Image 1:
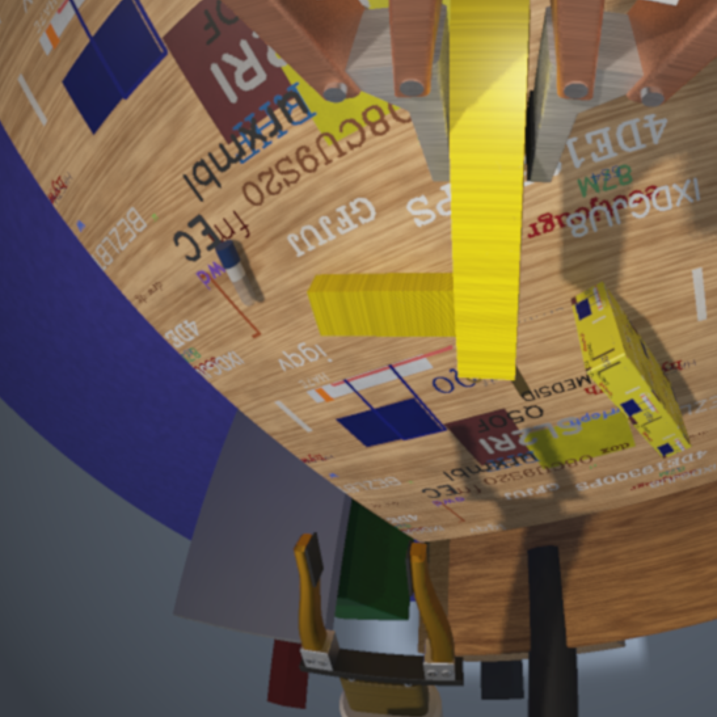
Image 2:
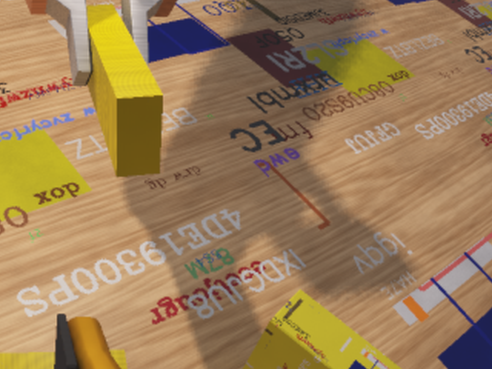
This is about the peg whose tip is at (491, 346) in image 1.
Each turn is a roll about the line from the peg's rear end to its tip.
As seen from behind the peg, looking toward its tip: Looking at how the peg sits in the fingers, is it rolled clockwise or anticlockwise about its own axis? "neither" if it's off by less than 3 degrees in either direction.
Clockwise
